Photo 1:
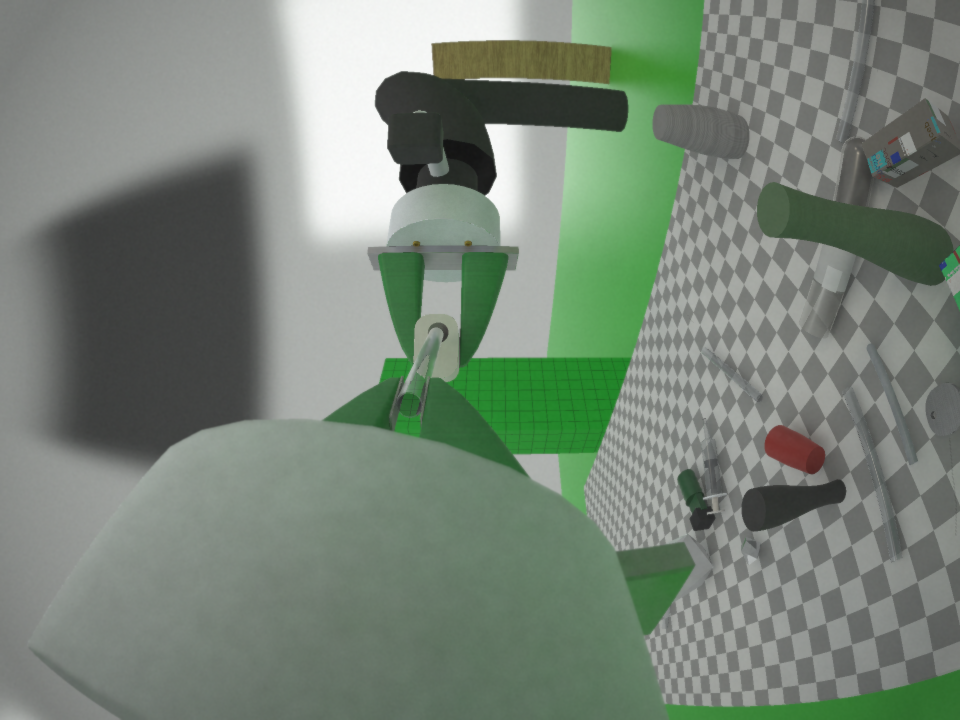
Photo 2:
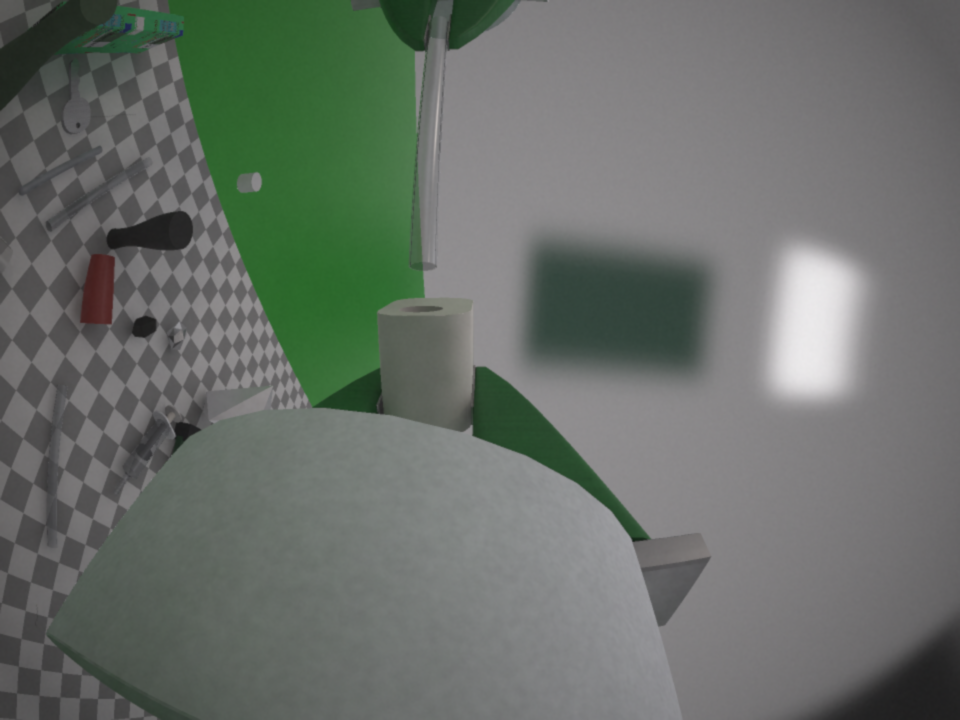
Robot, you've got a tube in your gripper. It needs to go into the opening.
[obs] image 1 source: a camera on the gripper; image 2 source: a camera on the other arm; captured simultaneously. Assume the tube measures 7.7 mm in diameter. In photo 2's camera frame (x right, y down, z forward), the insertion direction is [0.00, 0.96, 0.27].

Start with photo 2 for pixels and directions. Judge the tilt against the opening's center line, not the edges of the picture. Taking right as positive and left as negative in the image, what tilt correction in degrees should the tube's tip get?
3°

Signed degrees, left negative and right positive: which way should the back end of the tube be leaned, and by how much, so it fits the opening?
-3°

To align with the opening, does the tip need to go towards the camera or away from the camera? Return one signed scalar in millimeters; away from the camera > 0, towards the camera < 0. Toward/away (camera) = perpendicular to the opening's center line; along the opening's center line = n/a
-3.3

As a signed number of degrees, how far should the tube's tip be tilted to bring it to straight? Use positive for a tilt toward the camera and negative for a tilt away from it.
-22°

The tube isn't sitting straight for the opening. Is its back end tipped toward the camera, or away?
Away
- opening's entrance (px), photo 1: (438, 332)
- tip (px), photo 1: (436, 334)
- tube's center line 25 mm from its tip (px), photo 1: (432, 344)
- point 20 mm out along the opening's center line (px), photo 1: (435, 324)
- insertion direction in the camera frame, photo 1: [-0.03, 0.13, 0.99]
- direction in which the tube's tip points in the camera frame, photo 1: [-0.03, -0.25, 0.97]
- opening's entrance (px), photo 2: (421, 308)
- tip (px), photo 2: (422, 266)
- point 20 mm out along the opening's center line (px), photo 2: (420, 232)
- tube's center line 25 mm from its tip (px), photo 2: (426, 186)
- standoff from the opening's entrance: 11.1 mm
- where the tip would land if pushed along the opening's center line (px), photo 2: (423, 307)
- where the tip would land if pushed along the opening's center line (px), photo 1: (437, 338)
